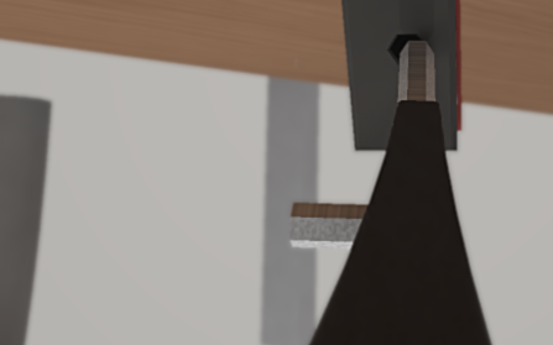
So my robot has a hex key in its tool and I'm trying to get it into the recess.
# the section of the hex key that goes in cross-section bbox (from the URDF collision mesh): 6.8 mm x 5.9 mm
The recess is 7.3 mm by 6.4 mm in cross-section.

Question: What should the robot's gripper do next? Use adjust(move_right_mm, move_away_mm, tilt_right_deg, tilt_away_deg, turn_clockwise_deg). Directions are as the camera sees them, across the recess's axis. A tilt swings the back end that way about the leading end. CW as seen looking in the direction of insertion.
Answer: adjust(-2.0, 0.2, -2, 0, -3)

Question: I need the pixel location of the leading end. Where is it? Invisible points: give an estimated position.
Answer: (417, 52)

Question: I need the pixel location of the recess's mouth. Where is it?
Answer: (407, 49)

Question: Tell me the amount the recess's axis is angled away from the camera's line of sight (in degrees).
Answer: 29°

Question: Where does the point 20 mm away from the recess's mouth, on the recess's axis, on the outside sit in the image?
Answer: (402, 102)

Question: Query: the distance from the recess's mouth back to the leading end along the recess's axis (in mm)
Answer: 1 mm

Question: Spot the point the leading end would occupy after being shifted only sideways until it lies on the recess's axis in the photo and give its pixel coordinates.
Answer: (407, 52)

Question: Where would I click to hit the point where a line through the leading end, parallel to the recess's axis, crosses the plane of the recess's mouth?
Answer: (417, 49)
